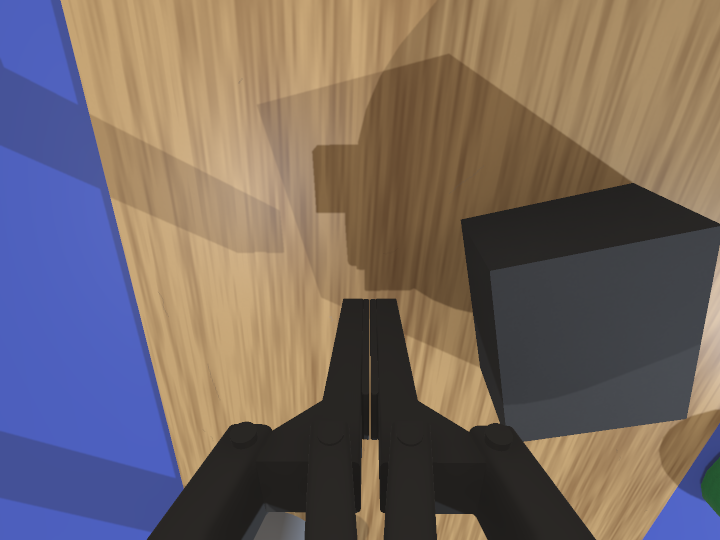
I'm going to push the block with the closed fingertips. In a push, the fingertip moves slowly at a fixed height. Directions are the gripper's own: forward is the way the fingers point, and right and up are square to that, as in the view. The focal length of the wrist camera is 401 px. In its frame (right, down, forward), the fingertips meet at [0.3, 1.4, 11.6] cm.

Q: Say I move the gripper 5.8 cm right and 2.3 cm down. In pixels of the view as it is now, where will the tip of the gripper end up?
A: [555, 380]

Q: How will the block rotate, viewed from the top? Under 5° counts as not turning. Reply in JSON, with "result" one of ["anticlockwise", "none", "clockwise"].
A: {"result": "anticlockwise"}

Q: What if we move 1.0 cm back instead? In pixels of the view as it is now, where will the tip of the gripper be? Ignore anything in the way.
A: [369, 341]

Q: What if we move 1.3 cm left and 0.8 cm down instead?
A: [327, 340]

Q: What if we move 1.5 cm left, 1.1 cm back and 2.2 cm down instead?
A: [318, 403]

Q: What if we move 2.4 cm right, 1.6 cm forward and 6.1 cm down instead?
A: [432, 422]
